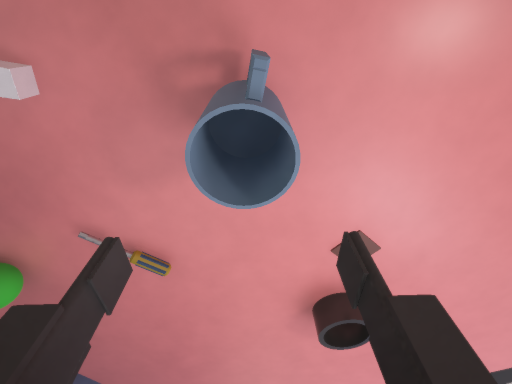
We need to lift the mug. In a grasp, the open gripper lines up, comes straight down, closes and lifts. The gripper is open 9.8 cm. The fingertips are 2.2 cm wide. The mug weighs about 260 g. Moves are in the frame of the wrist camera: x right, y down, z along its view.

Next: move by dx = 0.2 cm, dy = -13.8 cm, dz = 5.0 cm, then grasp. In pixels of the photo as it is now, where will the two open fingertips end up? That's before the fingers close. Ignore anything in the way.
(169, 26) and (316, 23)

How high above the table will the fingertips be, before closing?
6.6 cm

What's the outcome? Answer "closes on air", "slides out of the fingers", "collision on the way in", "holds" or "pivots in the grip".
closes on air

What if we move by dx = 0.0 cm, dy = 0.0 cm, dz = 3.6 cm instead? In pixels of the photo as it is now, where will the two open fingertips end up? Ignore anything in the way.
(157, 239) and (319, 235)

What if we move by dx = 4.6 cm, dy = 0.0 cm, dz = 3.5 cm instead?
(233, 239) and (395, 235)

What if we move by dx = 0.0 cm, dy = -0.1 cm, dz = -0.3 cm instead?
(123, 254) and (341, 249)

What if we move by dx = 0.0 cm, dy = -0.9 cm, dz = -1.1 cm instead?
(113, 237) and (348, 232)

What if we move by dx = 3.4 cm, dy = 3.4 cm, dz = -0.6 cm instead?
(197, 335) and (421, 329)

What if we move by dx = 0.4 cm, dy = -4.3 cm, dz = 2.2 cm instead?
(155, 165) and (333, 162)

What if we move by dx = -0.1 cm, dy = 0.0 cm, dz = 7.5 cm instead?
(176, 229) and (304, 226)
